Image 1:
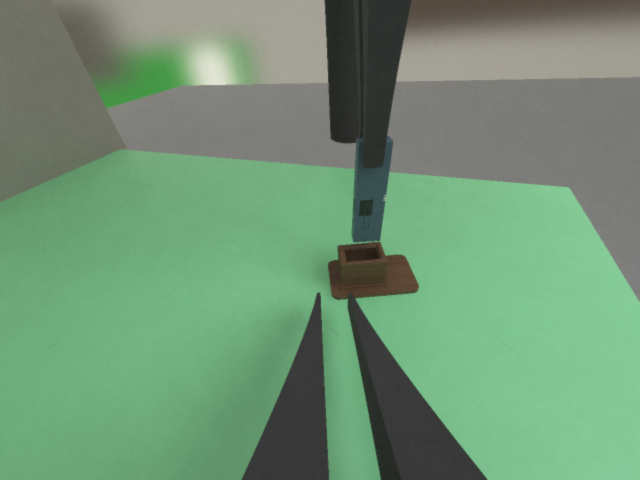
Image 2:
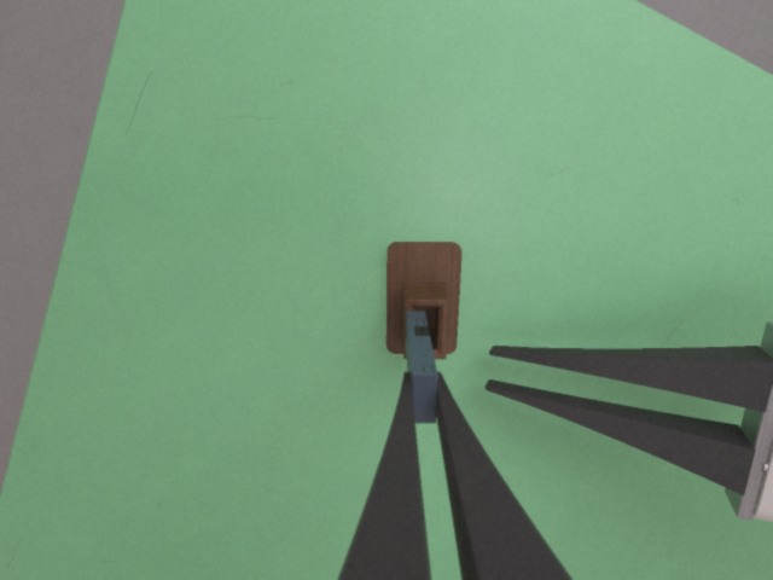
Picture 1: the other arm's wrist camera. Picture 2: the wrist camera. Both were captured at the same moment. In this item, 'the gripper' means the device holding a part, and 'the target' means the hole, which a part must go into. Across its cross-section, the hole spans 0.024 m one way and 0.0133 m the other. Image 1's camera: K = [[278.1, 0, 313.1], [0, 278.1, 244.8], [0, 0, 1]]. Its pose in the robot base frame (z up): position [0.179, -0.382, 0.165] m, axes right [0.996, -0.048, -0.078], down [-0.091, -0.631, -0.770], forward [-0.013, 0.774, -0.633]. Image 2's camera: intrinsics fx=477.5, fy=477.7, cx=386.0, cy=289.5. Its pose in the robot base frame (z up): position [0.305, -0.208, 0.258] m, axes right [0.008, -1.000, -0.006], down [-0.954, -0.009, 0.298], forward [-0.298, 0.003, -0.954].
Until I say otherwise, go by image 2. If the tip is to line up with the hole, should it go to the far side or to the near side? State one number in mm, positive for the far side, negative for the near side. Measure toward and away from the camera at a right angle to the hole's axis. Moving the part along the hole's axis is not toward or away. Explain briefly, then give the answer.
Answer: Image 2: tip at [415, 329], hole at [425, 330]
Image 1: tip at [365, 238], hole at [361, 252]
Let g be the gap along the axis, d the offset away from image 2's camera, and s the offset to the right in image 2
s ≈ -5.4 mm
In image 2 it looks -1.4 mm out along the axis: 0.38 g + 0.92 d + 0.03 s = -1.4
In image 1 it looks 10.7 mm out along the axis: 0.75 g - 0.25 d - 0.61 s = 10.7
Solving: g = 8.3 mm, d = -4.8 mm
Final answer: 4.8
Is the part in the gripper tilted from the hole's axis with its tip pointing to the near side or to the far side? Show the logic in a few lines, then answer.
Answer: Tip at [415, 329]
50 mm back along its center line: [420, 372]
If it were straight, that would be at [421, 376]
The difference has a component of 4.0 px to the near side
At about 2.26 px/mm, that's 4.0 / 2.26 = 1.8 mm
Its back end leans asin(1.8 / 50) = 2° that way, so its tip points to the far side
Final answer: far side
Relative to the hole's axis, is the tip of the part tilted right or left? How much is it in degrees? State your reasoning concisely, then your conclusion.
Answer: Tip at [415, 329]
50 mm back along its center line: [420, 372]
If it were straight, that would be at [421, 376]
The difference has a component of 0.1 px left
At about 2.5 px/mm, that's 0.1 / 2.5 = 0.0 mm
Its back end leans asin(0.0 / 50) = 0° that way
Final answer: 0 degrees
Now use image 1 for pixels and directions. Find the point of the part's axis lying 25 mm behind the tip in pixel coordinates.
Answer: [368, 209]
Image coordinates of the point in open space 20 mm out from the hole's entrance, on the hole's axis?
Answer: [362, 231]
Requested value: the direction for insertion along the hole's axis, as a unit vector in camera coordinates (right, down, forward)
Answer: [0.08, 0.77, 0.63]
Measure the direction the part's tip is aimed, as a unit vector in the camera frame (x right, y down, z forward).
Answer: [0.04, 0.78, 0.63]
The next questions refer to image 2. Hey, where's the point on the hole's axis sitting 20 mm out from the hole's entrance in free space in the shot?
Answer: [429, 346]
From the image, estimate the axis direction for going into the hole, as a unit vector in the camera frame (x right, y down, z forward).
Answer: [0.01, -0.30, 0.95]
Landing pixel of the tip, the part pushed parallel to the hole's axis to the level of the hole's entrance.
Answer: [414, 323]
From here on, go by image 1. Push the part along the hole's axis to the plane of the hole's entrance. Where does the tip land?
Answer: [365, 246]
